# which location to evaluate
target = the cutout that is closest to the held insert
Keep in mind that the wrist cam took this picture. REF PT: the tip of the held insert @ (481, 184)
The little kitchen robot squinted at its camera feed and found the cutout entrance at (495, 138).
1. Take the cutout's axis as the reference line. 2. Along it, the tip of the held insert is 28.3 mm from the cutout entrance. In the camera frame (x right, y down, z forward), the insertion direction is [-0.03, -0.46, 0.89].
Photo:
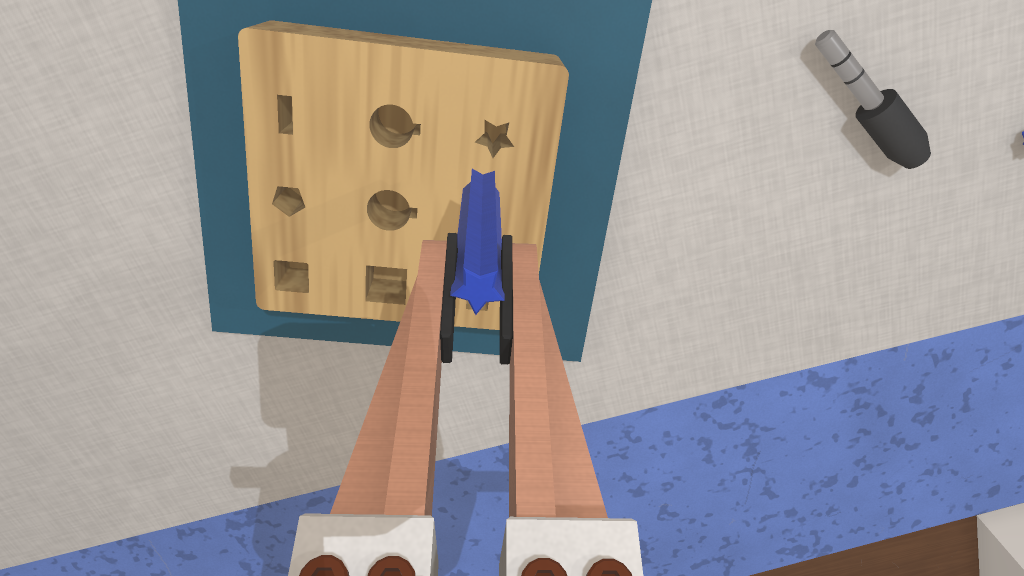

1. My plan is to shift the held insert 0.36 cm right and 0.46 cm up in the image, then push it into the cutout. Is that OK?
Yes. It's already straight, so go ahead.
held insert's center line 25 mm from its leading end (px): (480, 218)
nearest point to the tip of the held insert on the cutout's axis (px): (495, 166)
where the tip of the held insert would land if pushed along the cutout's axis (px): (482, 153)
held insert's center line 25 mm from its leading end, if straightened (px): (480, 220)
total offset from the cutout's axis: 0.58 cm
